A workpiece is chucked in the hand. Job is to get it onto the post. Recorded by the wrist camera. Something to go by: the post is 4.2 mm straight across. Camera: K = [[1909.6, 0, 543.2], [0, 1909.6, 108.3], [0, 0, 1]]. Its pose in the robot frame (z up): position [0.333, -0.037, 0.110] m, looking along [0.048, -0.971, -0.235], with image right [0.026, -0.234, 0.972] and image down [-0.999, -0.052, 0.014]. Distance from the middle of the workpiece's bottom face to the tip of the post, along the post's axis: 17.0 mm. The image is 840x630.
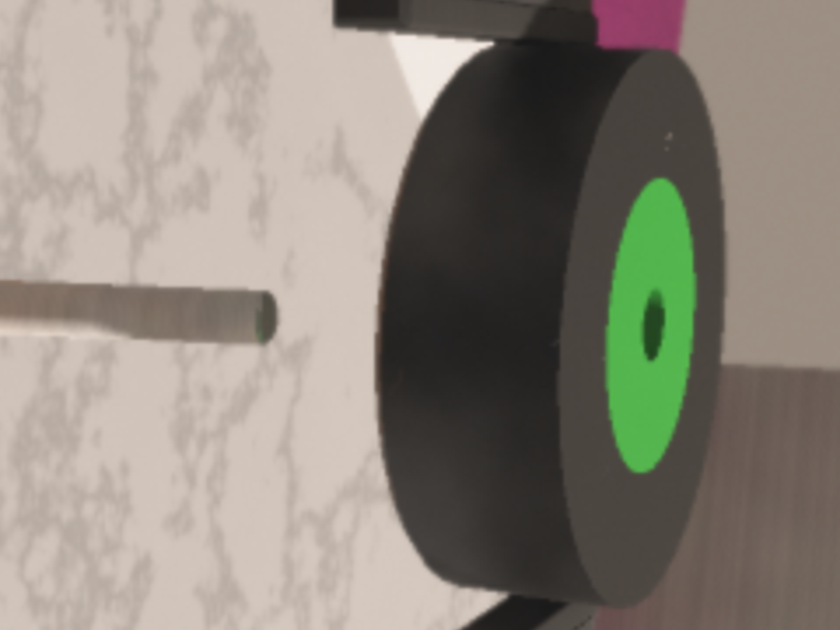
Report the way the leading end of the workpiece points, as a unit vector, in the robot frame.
[0.03, -0.12, -0.99]

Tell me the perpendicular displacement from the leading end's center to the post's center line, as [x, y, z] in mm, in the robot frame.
[-1.2, 0.2, 0.0]

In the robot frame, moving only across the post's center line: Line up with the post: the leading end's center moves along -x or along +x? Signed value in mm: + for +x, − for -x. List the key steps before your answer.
Move toward the bottom of the picture ≈ 1.2 mm, along [-1.00, 0.07, 0.00]
Move to the far side ≈ -0.1 mm, along [-0.07, -1.00, 0.00]
x: 1.2 × -1.0 + -0.1 × -0.07 = -1.2 mm
=> -1.2

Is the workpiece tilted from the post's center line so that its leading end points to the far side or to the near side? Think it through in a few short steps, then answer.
If it were straight, the workpiece would be seen about 75° from end-on
It's seen about 68° from end-on
Its back end leans 75 - 68 = 7° to the near side, so its leading end points to the far side
=> Far side

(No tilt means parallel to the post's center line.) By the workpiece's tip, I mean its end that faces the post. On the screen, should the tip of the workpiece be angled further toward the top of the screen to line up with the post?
No

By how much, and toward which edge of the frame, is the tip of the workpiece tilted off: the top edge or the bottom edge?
2° toward the top edge

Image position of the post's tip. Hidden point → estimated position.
x=269, y=318

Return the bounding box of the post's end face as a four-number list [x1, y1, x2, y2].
[259, 290, 279, 345]

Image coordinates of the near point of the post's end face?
x=259, y=317

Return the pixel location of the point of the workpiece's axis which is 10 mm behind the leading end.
x=613, y=321

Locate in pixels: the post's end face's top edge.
x=271, y=290

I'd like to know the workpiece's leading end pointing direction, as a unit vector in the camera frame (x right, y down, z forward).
[-0.94, -0.04, 0.35]

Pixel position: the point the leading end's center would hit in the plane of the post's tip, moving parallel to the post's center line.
x=270, y=302

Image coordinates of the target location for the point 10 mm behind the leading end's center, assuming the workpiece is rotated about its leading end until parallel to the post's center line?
x=617, y=316
